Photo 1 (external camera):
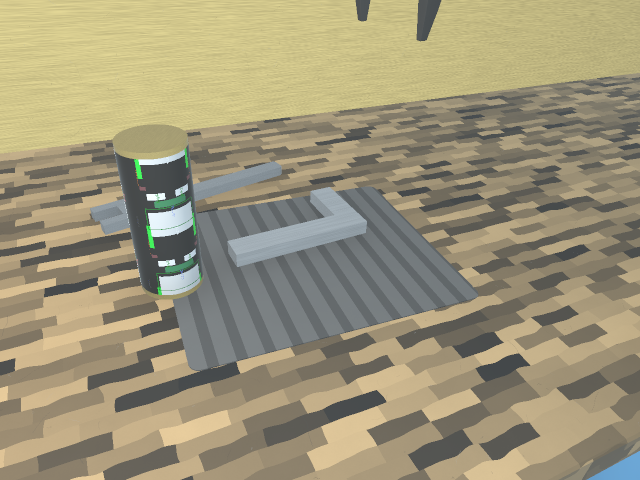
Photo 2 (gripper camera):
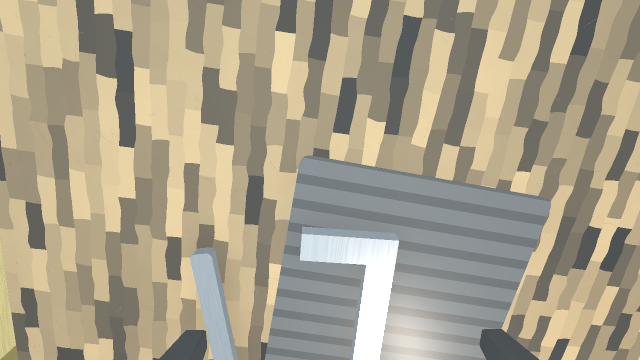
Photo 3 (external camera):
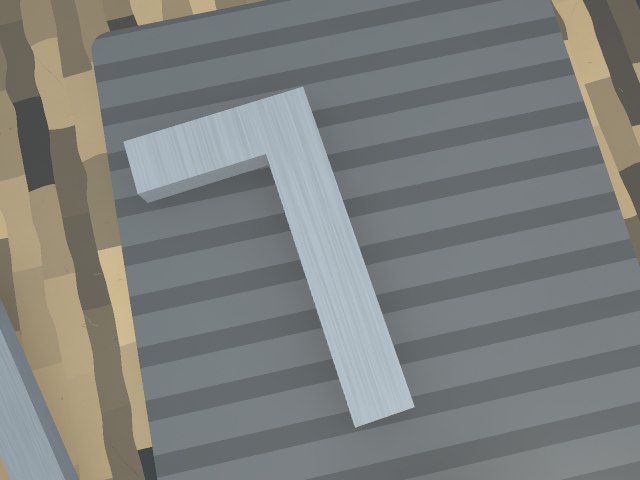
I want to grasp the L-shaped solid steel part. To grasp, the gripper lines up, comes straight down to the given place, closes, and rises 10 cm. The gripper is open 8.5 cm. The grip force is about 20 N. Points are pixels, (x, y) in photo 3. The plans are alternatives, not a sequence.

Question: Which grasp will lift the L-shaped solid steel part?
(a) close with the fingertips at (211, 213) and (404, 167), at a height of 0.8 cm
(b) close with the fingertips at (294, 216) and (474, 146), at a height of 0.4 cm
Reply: (a)

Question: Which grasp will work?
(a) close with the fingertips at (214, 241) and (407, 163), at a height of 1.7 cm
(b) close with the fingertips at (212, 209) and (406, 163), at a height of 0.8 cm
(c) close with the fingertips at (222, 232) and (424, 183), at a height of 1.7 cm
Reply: (b)

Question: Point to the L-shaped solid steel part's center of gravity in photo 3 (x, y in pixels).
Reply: (289, 221)

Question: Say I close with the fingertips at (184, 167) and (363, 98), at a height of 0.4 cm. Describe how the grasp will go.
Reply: A finger hits the L-shaped solid steel part on the way in.

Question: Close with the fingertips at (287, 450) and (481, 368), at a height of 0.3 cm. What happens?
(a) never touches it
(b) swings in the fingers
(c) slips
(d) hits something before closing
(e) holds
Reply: b
